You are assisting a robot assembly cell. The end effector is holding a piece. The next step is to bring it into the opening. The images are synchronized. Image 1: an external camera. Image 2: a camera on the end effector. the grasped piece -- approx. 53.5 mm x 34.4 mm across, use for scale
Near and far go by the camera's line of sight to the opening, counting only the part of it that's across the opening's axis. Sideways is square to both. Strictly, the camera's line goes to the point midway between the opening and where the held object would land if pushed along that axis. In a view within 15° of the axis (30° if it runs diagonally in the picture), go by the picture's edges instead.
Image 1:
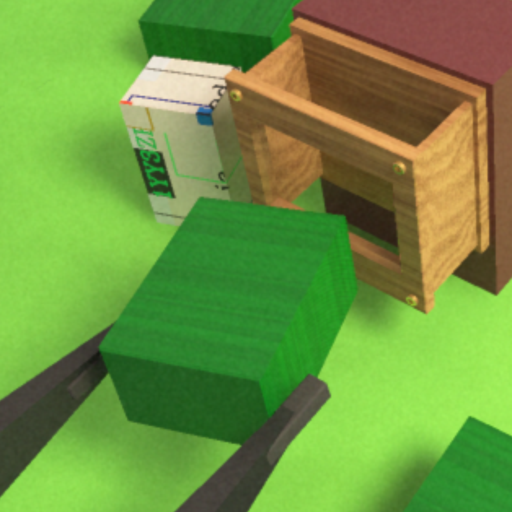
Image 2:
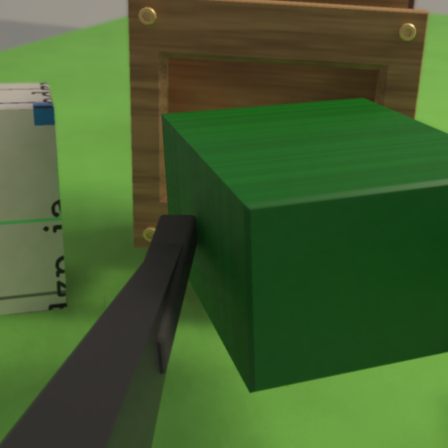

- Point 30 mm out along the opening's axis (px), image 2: (267, 169)
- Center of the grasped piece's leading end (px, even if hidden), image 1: (280, 242)
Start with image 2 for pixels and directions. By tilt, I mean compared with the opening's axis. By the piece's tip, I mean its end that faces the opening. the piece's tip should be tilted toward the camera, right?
yes
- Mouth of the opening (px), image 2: (269, 136)
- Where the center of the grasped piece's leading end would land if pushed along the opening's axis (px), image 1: (325, 199)
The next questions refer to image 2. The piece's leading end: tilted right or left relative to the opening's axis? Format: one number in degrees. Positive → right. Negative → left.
-19.1
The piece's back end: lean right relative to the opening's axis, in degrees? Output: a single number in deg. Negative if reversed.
19.1
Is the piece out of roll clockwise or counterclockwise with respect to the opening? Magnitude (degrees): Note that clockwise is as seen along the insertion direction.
3.5 deg counterclockwise
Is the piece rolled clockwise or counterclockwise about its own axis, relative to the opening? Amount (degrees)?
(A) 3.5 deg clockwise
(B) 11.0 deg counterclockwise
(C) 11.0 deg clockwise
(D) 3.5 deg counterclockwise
D
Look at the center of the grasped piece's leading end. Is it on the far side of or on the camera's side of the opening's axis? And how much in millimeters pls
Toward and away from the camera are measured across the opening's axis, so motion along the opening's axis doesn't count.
1.9 mm to the far side
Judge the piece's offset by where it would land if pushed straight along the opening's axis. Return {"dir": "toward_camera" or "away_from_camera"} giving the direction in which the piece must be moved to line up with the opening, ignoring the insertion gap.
{"dir": "toward_camera"}
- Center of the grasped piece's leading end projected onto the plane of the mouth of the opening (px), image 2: (269, 142)
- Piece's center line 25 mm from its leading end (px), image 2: (300, 198)
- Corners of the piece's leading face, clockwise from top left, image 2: (164, 116), (359, 100), (356, 216), (172, 241)
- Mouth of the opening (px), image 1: (324, 196)
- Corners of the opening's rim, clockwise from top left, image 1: (252, 123), (388, 185), (397, 269), (270, 205)
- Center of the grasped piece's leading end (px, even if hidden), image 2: (267, 170)
